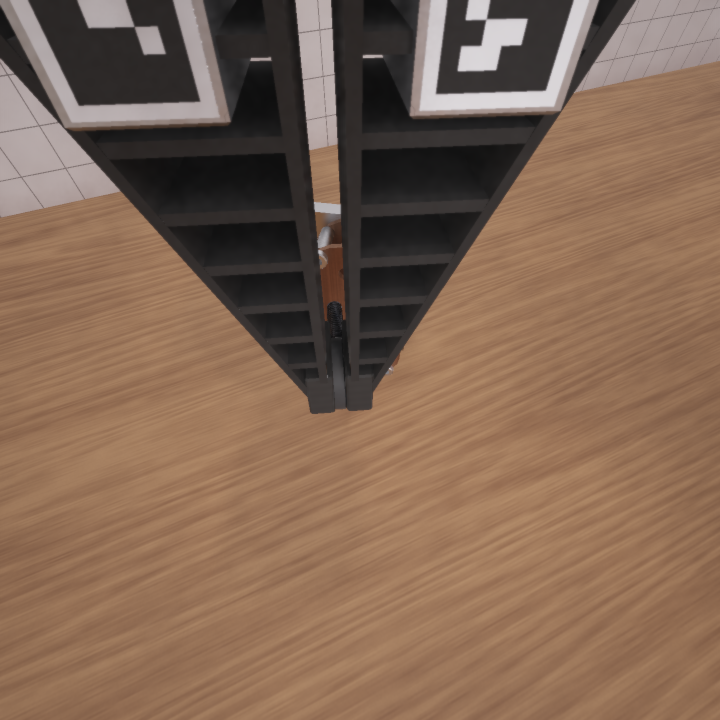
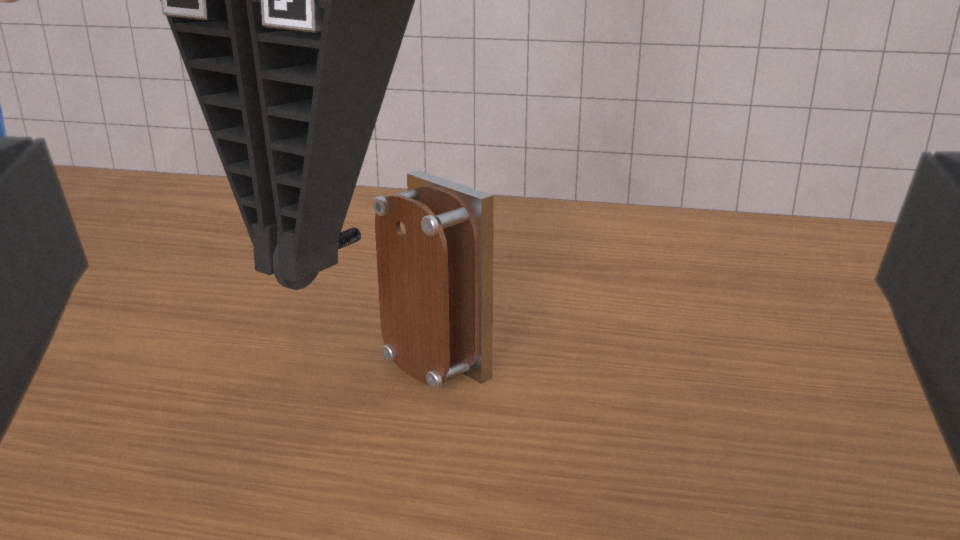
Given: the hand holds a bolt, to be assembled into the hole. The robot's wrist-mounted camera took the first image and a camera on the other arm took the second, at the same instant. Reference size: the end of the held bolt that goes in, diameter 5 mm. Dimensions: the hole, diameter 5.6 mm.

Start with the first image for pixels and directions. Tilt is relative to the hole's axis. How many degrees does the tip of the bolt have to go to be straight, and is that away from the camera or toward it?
8°, toward the camera
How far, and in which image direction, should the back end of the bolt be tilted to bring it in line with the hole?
14° to the left
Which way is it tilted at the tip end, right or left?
left
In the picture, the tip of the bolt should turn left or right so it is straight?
right
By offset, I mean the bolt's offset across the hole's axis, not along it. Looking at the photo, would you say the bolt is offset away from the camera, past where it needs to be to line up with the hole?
No
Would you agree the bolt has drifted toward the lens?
Yes
